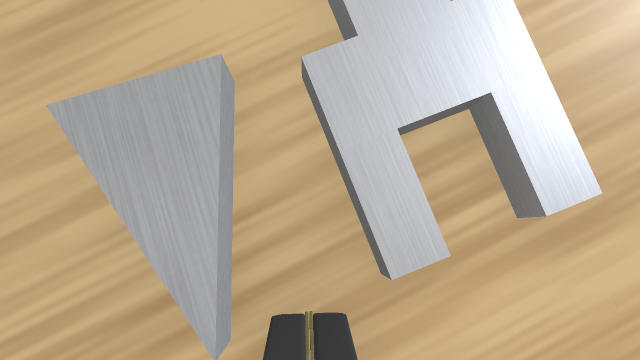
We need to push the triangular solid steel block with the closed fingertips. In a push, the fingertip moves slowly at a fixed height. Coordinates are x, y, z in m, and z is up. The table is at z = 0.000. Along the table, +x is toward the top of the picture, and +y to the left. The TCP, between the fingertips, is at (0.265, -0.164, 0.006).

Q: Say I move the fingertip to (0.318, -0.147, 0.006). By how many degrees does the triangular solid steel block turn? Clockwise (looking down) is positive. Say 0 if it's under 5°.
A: -9

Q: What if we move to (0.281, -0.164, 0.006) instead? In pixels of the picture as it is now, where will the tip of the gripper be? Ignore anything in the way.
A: (309, 247)
